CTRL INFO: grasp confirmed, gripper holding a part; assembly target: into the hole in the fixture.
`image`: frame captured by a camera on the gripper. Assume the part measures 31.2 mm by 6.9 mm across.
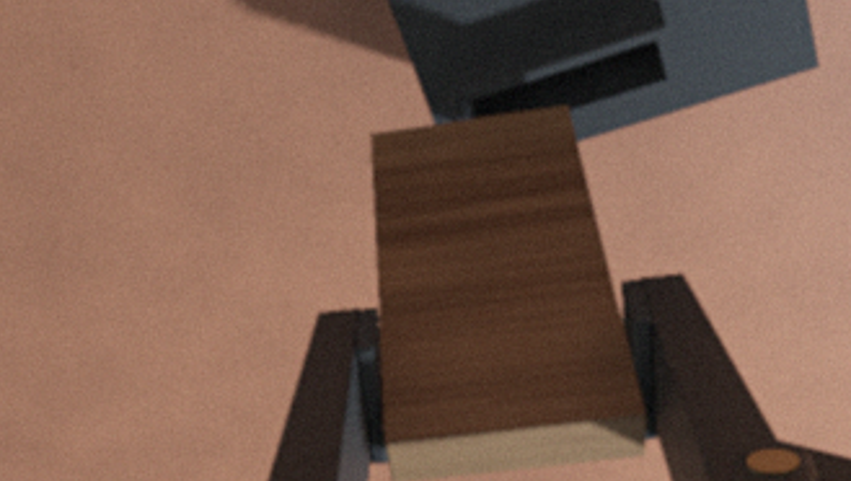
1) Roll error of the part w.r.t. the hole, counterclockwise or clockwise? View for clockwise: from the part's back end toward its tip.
clockwise

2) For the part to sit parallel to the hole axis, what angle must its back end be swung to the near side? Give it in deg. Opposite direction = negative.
2.1

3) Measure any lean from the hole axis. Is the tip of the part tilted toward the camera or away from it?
toward

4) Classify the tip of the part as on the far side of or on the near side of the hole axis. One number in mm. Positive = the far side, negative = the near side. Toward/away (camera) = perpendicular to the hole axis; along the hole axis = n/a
2.4

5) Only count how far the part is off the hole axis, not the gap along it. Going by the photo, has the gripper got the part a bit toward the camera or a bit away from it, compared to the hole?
A bit away from the camera, 2.4 mm.
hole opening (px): (563, 91)
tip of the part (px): (470, 138)
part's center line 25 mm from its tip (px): (482, 226)
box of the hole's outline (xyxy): [462, 39, 667, 140]
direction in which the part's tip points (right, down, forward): [0.02, -0.68, 0.73]
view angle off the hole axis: 27.9°
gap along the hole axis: 6.6 mm
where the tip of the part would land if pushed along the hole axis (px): (469, 118)
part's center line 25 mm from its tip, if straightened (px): (473, 222)
